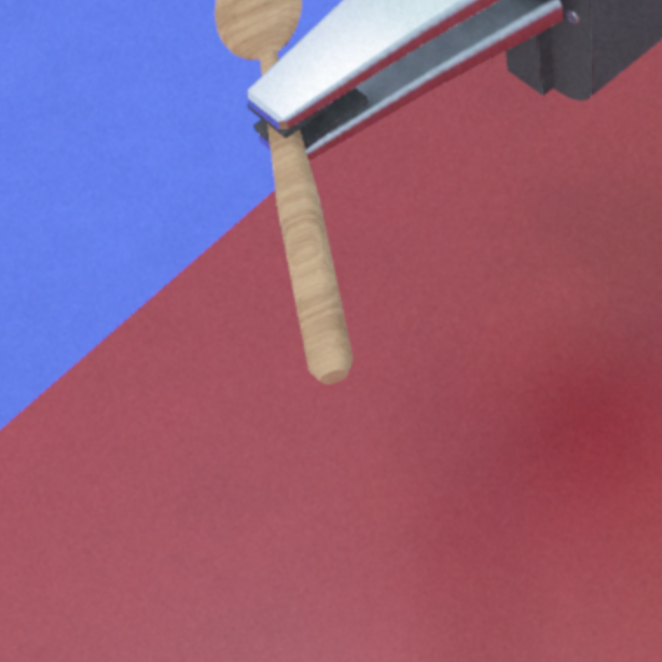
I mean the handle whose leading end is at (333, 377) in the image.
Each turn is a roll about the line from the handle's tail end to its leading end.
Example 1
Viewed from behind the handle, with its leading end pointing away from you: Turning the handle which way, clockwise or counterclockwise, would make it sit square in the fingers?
Counterclockwise
